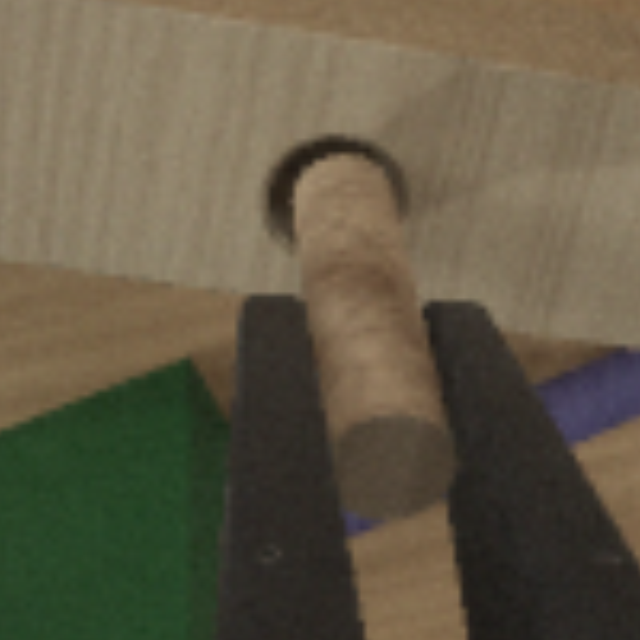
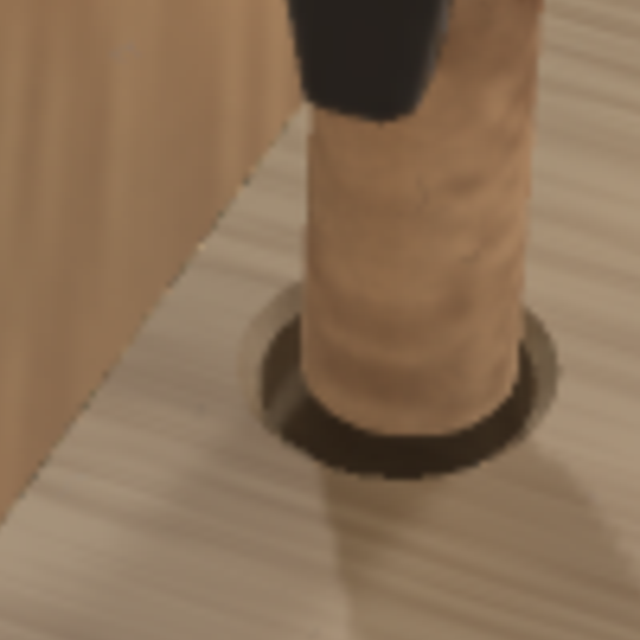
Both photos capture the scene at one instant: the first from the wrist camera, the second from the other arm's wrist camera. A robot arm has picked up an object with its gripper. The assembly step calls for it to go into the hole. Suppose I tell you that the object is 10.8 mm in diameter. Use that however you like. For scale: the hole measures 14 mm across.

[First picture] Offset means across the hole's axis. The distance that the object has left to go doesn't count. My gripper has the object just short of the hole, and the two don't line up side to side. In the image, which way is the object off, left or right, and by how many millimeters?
Right, 0.9 mm
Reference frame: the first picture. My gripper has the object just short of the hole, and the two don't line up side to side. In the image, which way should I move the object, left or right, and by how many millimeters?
Left, 0.9 mm
